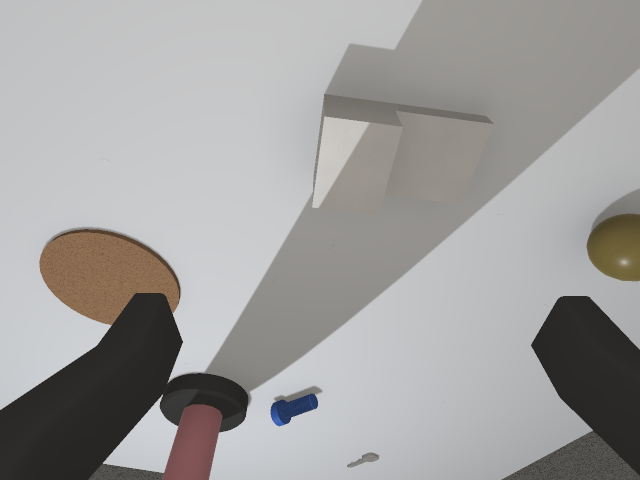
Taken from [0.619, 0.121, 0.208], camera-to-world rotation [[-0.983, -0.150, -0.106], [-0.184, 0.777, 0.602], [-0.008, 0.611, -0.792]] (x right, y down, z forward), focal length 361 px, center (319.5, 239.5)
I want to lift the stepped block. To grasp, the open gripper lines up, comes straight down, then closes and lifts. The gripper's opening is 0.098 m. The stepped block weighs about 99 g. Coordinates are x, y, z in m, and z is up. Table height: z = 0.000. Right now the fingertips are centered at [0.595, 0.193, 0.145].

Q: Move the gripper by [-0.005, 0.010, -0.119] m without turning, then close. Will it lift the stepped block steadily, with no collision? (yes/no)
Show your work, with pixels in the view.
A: Open fingertips: [255, 161] and [435, 162]
Their height above the table: 0.027 m
Way in: clear.
The fingers overlap it by 0.010 m from their tips.
Width at the pads: 0.040 m
Once gripped, the pads press on it about 5° from head-on.
Weight: about 99 g
Center of mass: [379, 155], 0.016 m horizontally from the middle of where it's gripped
The pads can hold that.
Answer: yes

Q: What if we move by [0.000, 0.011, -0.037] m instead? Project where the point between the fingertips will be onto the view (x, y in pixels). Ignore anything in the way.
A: [343, 262]

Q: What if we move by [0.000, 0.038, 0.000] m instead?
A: [329, 396]

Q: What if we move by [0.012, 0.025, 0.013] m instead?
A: [296, 411]

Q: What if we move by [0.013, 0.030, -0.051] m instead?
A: [302, 268]
